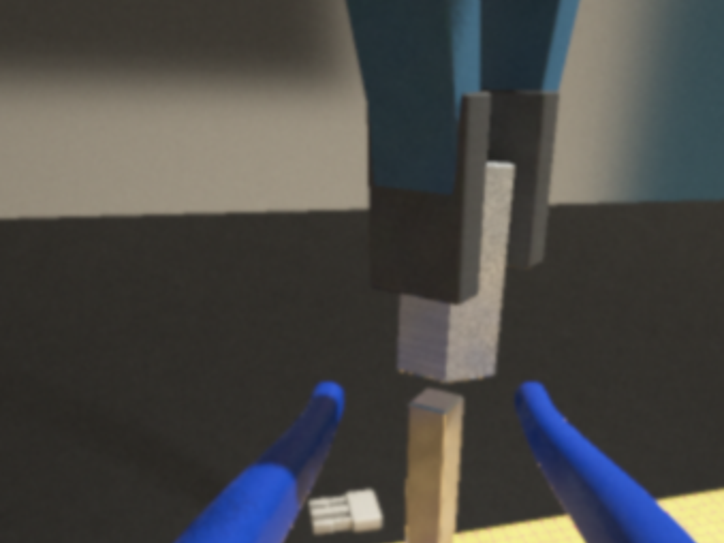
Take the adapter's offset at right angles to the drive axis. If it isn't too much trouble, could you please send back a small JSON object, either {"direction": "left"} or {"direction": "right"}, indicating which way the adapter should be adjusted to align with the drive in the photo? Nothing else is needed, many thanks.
{"direction": "left"}
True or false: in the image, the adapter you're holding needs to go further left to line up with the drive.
True
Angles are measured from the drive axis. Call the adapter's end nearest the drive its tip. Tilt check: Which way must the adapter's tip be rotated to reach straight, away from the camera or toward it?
The tip must be rotated 4° away from the camera.
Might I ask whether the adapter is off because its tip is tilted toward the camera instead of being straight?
Yes
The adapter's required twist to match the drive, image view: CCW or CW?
CCW
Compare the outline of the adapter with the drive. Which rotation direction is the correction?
Counterclockwise
